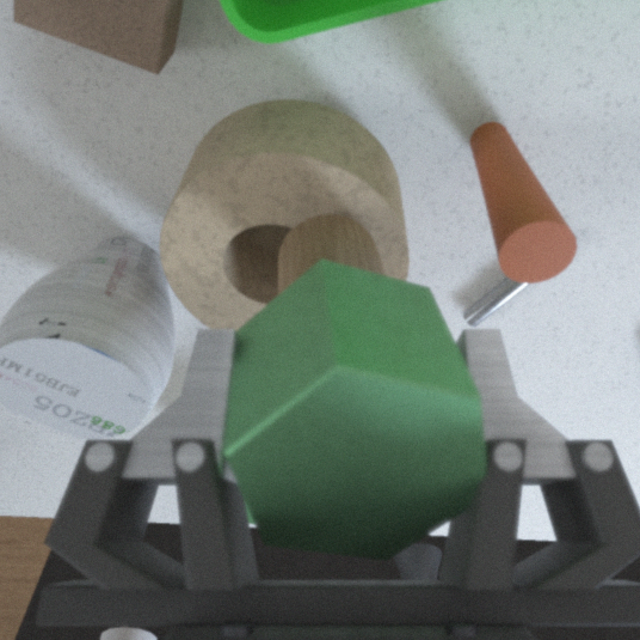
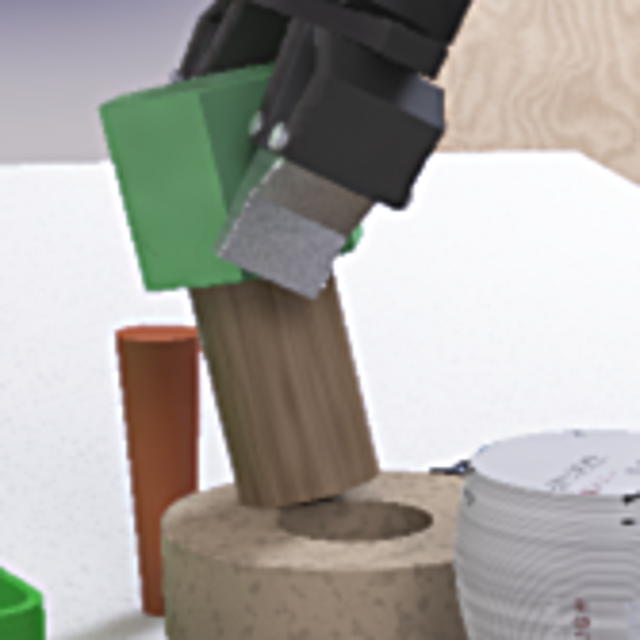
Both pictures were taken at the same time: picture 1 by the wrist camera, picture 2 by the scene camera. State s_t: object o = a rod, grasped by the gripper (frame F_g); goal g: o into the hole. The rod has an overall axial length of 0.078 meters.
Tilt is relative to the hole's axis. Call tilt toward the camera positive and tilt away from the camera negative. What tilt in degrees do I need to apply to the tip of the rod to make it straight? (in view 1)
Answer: +11°
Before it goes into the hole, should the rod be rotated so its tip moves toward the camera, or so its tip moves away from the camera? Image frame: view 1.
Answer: It should be rotated so its tip moves toward the camera.
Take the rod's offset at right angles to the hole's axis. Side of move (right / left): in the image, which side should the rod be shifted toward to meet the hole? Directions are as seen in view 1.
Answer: Left
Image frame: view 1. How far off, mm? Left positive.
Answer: -15.0 mm
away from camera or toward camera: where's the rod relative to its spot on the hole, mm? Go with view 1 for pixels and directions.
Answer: toward camera, 6.6 mm
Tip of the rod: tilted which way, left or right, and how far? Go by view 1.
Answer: 5° to the left
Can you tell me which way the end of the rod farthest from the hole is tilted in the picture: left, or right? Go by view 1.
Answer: Right
